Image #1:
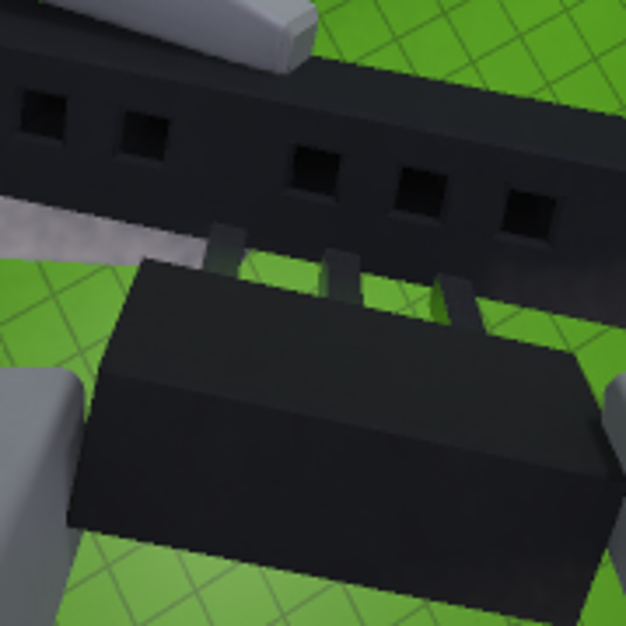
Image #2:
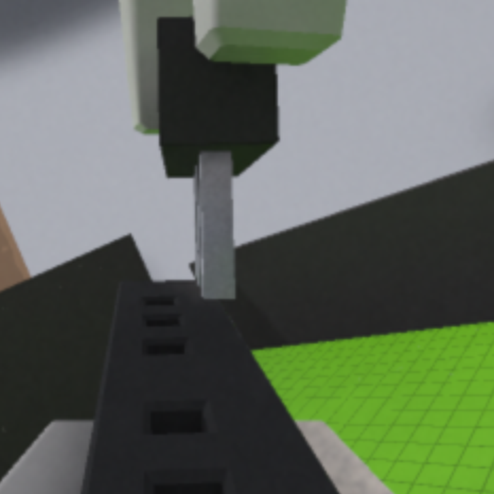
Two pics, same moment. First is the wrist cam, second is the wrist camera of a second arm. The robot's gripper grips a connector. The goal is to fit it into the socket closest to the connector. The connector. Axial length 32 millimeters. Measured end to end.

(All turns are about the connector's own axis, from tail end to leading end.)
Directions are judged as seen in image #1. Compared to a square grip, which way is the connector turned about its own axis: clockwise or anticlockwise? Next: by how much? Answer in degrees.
Clockwise, 13°
